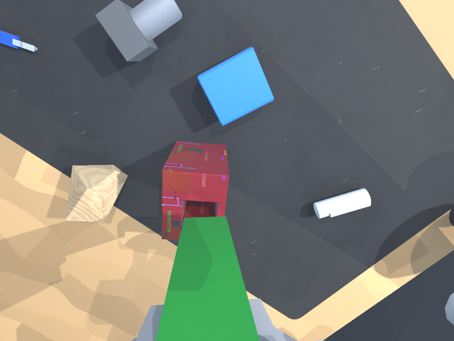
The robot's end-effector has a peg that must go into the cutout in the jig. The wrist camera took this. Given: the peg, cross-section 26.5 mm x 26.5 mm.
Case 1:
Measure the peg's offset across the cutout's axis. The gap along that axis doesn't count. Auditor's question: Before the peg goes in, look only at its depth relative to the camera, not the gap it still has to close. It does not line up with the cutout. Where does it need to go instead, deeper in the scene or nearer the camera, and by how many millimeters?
Deeper in the scene, 5.7 mm
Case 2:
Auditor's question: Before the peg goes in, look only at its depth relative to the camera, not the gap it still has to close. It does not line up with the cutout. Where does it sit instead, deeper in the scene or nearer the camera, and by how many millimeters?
Nearer the camera, 5.7 mm
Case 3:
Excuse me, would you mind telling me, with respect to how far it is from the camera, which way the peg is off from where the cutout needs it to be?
Too near the camera
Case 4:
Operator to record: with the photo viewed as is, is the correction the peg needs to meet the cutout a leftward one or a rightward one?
Leftward
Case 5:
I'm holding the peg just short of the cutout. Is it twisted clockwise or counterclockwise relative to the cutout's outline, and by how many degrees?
Counterclockwise, 5.3 degrees.
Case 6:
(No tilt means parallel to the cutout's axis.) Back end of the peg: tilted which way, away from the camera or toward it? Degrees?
Toward the camera, 15.2°
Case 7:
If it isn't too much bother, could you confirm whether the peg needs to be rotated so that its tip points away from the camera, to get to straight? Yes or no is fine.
No
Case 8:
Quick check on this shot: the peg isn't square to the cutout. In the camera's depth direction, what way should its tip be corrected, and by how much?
Toward the camera, 15.2°
